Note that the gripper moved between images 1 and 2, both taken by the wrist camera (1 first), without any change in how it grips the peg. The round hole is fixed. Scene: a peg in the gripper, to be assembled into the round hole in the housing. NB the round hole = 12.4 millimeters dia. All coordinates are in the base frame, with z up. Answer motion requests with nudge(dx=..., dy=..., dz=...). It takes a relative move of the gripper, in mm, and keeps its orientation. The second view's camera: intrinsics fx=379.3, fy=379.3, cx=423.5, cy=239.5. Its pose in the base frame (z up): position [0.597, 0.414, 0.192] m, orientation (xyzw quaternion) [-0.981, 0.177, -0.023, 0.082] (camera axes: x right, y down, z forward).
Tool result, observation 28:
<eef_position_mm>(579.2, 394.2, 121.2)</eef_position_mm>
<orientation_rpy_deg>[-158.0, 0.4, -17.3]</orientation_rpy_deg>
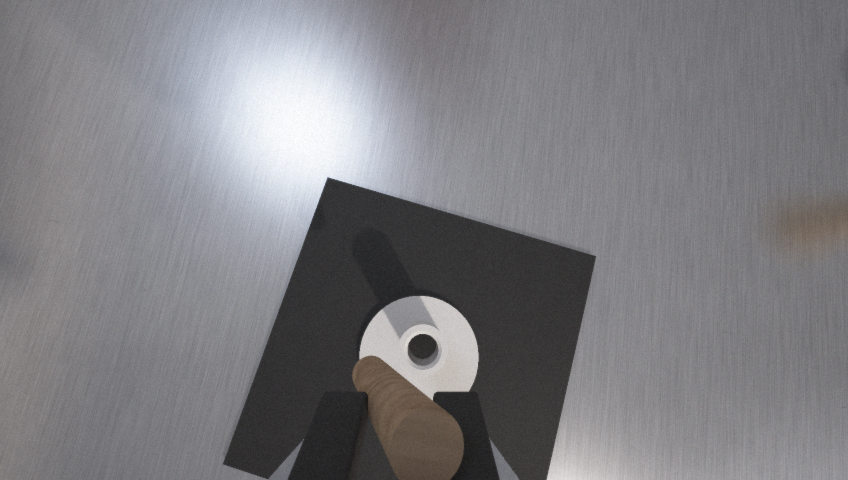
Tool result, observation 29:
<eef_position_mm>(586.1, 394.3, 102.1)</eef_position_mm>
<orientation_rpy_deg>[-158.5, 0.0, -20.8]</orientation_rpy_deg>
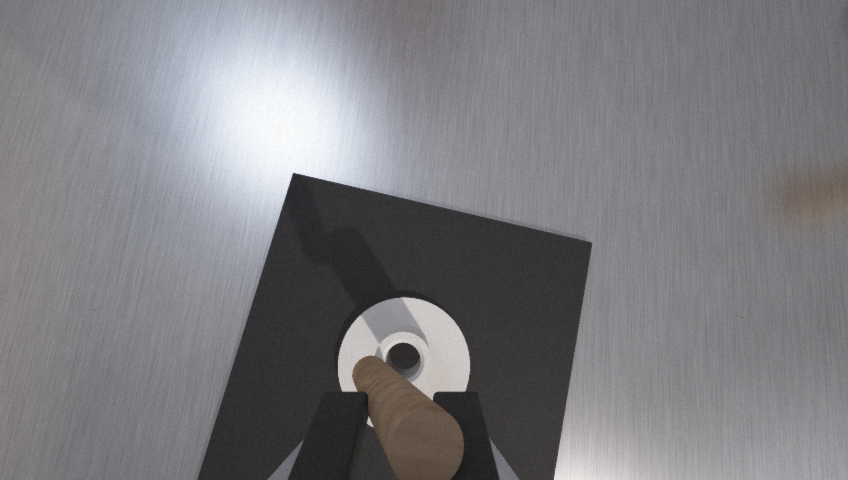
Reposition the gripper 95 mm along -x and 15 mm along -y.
nudge(dx=-95.0, dy=-15.0, dz=0.0)
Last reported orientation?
[-158.5, 0.0, -20.8]
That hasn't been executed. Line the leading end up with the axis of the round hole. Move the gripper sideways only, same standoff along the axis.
nudge(dx=11.6, dy=-0.2, dz=0.0)
